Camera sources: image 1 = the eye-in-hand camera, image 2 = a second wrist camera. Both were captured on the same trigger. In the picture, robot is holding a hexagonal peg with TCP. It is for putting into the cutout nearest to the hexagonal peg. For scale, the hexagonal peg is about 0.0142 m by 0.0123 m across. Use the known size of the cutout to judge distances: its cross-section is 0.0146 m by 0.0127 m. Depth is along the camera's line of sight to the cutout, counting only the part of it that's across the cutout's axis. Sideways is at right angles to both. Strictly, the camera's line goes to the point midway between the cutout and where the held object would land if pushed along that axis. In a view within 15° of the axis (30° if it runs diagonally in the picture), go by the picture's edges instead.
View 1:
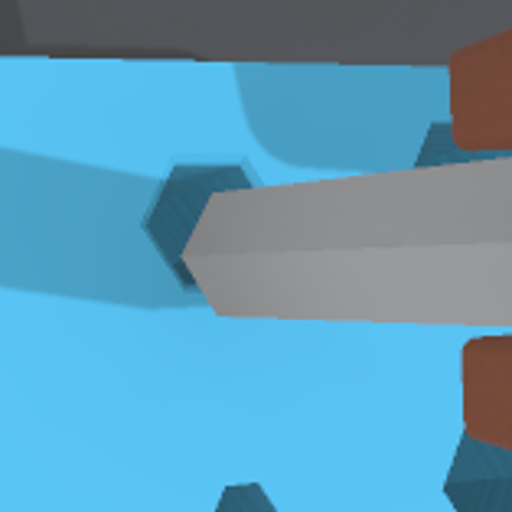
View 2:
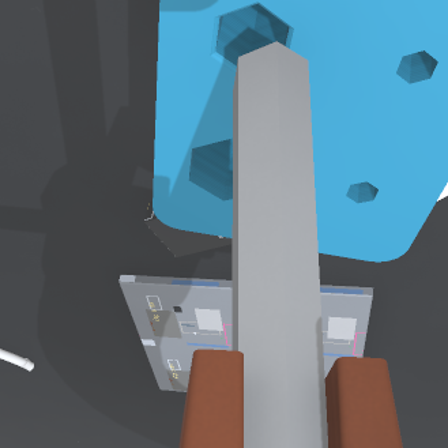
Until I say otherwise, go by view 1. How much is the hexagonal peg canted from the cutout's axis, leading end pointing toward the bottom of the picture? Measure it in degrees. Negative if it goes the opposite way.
-7.6
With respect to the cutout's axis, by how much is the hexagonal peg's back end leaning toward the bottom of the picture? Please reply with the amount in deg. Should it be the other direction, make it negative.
7.6
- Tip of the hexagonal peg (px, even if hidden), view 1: x=245, y=253
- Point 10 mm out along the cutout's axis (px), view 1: x=254, y=205
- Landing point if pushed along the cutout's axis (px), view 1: x=218, y=263
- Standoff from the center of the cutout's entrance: 7 mm
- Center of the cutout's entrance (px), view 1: x=215, y=222
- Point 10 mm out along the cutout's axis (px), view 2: x=243, y=82
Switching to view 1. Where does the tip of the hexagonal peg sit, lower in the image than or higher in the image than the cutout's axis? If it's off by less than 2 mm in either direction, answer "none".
Lower
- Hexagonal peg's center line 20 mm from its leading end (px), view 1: x=336, y=249
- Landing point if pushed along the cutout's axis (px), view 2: x=274, y=46
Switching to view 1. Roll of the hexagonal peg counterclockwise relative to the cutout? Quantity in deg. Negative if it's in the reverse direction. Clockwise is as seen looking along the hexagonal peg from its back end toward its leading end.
0.0
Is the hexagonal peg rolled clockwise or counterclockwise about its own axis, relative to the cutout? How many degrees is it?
0.0 degrees
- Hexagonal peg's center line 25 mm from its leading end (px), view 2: x=272, y=183
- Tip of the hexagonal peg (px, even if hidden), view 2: x=269, y=73
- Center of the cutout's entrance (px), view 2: x=250, y=42
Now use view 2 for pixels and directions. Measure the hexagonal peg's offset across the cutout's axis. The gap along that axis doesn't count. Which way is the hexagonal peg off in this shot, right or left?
It's off to the right.
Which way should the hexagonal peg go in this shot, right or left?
It should go left.
